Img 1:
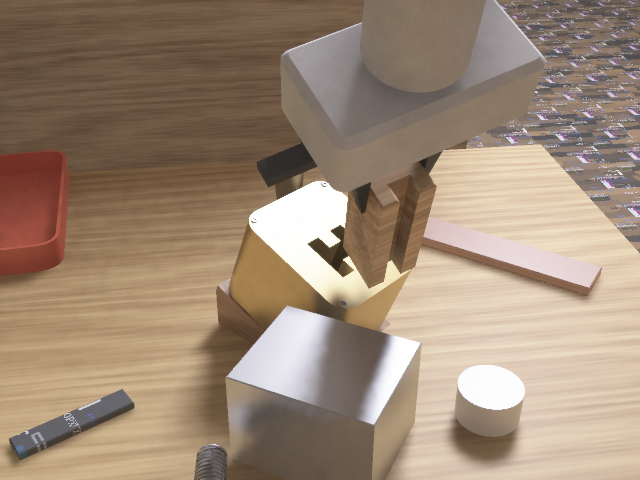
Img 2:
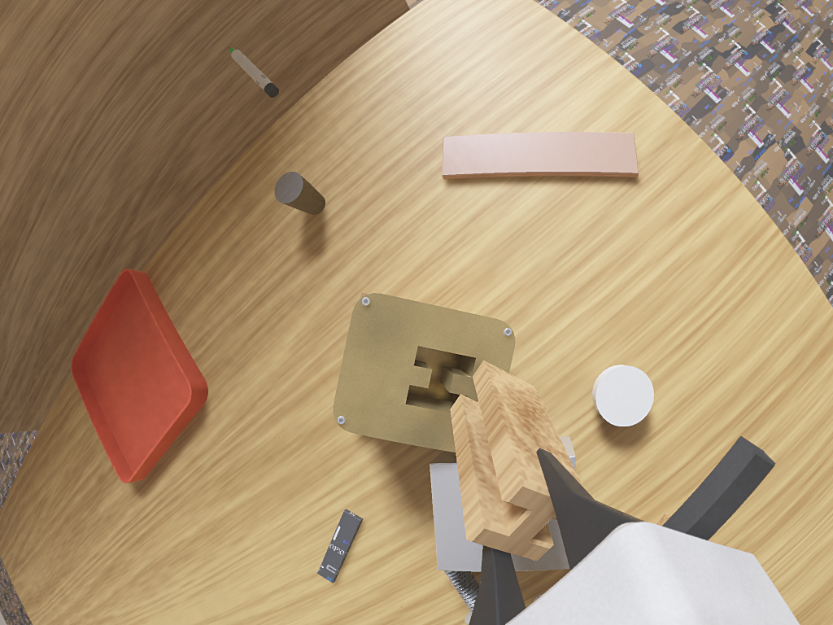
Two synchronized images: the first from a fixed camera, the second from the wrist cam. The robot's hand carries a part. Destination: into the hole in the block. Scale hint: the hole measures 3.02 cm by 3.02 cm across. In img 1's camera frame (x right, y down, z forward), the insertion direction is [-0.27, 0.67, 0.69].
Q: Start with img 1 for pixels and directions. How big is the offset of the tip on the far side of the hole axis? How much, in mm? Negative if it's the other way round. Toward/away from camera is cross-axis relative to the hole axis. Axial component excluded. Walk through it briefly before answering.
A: Tip at (378, 257), hole at (341, 250)
Gap along the axis ≈ 16.7 mm
Pushed straight in, it lands at (369, 276)
Its miss has a component of 12.6 px toward the camera
Scale that way ≈ 1.2 px/mm
Offset = 12.6 / 1.2 = 10.5 mm
Answer: -10.5
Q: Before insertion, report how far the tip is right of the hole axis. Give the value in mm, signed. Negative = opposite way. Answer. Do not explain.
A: 20.9
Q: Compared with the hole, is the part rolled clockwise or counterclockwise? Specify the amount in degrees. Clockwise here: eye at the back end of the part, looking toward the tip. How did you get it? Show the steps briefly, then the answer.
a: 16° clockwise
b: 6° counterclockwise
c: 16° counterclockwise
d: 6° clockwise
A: Across its tip, its midline runs from (357, 267) to (399, 248)
Matched to the hole, that would run from (361, 272) to (395, 243)
So it's rolled about 16° clockwise
Answer: a
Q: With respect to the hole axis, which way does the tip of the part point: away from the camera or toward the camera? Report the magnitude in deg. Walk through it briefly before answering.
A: Tip at (378, 257)
50 mm back along its center line: (387, 211)
If it were straight, that would be at (409, 194)
The difference has a component of 19.9 px toward the camera
At about 1.23 px/mm, that's 19.9 / 1.23 = 16.2 mm
Its back end leans asin(16.2 / 50) = 19° that way, so its tip points away from the camera
Answer: Away, 19°
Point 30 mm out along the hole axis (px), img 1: (357, 214)
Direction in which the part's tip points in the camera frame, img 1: [-0.02, 0.49, 0.87]
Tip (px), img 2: (492, 396)
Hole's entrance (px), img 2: (440, 381)
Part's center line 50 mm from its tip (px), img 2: (512, 462)
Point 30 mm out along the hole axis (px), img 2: (449, 390)
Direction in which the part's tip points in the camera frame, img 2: [0.00, -0.33, 0.94]
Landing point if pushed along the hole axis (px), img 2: (484, 391)
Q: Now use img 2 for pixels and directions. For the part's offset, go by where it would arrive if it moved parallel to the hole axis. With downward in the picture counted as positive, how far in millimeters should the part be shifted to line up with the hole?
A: -5.8 mm
